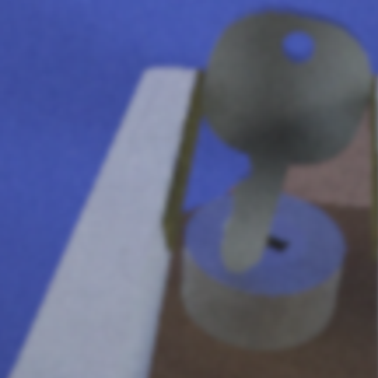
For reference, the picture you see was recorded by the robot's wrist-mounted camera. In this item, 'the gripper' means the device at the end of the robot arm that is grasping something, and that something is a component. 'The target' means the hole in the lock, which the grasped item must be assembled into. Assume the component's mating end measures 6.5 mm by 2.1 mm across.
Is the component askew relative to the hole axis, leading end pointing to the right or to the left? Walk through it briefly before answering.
Leading end at (233, 267)
30 mm back along its center line: (286, 87)
If it were straight, that would be at (250, 100)
The difference has a component of 34.5 px to the right
At about 7.91 px/mm, that's 34.5 / 7.91 = 4.4 mm
Its tail end leans asin(4.4 / 30) = 8° that way, so its leading end points to the left
=> Left
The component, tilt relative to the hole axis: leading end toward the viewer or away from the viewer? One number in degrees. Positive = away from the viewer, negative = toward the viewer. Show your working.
Leading end at (233, 267)
30 mm back along its center line: (286, 87)
If it were straight, that would be at (250, 100)
The difference has a component of 22.5 px away from the viewer
At about 4.19 px/mm, that's 22.5 / 4.19 = 5.4 mm
Its tail end leans asin(5.4 / 30) = 10° that way, so its leading end points toward the viewer
=> -10
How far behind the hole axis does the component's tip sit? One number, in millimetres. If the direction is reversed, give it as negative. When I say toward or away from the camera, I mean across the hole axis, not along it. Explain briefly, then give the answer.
Leading end at (233, 267), hole at (265, 239)
Gap along the axis ≈ 1.6 mm
Pushed straight in, it lands at (232, 275)
Its miss has a component of 39.2 px toward the viewer
Scale that way ≈ 4.51 px/mm
Offset = 39.2 / 4.51 = 8.7 mm
=> -8.7
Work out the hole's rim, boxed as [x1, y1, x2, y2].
[239, 226, 290, 253]
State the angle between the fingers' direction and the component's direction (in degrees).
109°
